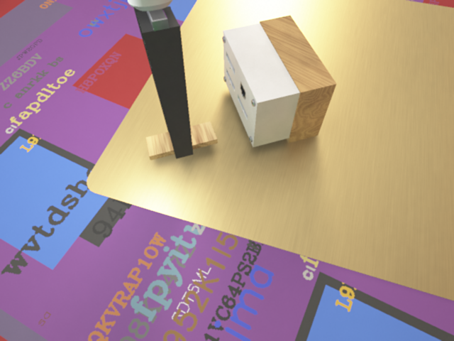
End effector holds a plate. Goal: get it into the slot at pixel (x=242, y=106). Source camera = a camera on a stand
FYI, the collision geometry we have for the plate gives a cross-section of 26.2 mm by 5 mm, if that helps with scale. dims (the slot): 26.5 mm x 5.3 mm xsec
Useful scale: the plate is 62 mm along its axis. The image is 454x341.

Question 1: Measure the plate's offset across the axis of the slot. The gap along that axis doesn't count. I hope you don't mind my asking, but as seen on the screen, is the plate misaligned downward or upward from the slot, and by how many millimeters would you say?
Downward, 16.0 mm
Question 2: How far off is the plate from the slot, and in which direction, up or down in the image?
16.0 mm down
